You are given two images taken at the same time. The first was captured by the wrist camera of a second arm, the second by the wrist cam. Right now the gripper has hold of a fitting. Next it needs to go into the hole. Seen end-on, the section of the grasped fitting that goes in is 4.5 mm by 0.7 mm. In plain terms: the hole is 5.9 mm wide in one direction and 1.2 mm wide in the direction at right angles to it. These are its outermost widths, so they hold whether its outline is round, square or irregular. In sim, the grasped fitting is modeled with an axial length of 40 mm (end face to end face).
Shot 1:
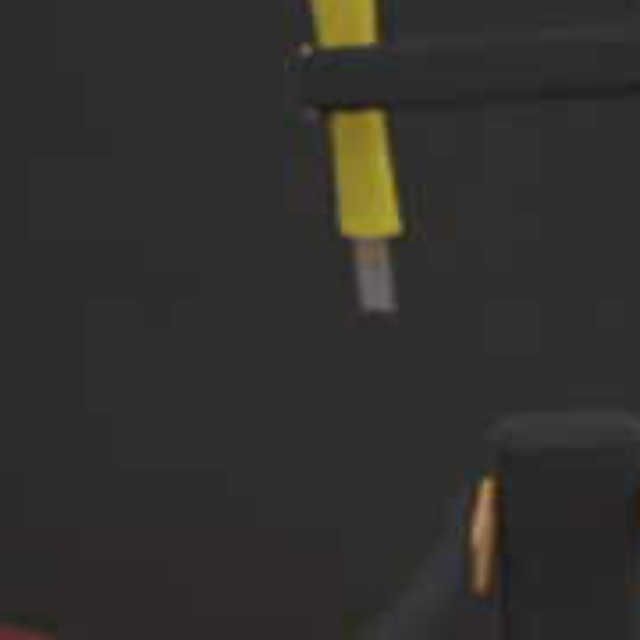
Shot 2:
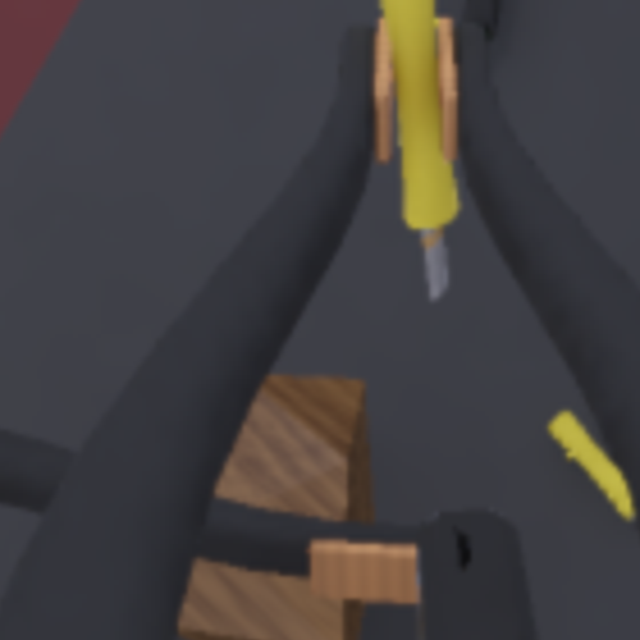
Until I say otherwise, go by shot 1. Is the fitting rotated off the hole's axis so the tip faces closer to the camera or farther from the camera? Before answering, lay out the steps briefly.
If it were straight, the fitting would be seen about 78° from end-on
It's seen about 73° from end-on
Its tail end leans 78 - 73 = 5° closer to the camera, so its tip points farther from the camera
So: farther
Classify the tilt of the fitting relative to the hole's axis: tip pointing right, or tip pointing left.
right
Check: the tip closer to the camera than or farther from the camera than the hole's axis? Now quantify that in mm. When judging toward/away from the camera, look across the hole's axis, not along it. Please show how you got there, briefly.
Shot 1: tip at (379, 309), hole at (543, 423)
Shot 2: tip at (441, 290), hole at (463, 548)
Let g be the gap along the axis, d the offset away from shot 1's camera, and s the offset to the right in shot 1
s ≈ -21.1 mm
In shot 1 it looks 14.7 mm out along the axis: 0.95 g + 0.31 d + 0.02 s = 14.7
In shot 2 it looks -2.7 mm across the axis (right is positive): 1.0 d + 0.04 s = -2.7
Solving: g = 16.5 mm, d = -1.9 mm
So: closer, 1.9 mm
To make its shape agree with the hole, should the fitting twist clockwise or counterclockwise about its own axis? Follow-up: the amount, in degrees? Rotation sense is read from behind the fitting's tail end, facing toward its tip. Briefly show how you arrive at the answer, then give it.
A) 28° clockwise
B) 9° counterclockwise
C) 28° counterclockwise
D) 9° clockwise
Across its tip, its midline runs from (364, 308) to (394, 310)
Matched to the hole, that would run from (362, 310) to (396, 307)
So it's rolled about 28° clockwise
So: C
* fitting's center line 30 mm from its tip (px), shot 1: (349, 62)
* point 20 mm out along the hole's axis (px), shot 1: (542, 277)
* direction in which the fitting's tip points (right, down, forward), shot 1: [0.04, 0.91, 0.41]
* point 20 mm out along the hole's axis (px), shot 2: (464, 393)
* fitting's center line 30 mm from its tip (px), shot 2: (413, 49)
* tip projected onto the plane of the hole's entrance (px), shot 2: (441, 407)
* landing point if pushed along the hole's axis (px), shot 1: (387, 432)
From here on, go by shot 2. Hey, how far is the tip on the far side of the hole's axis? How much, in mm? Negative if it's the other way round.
21.0
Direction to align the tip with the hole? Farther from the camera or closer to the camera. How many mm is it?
closer, 21.0 mm
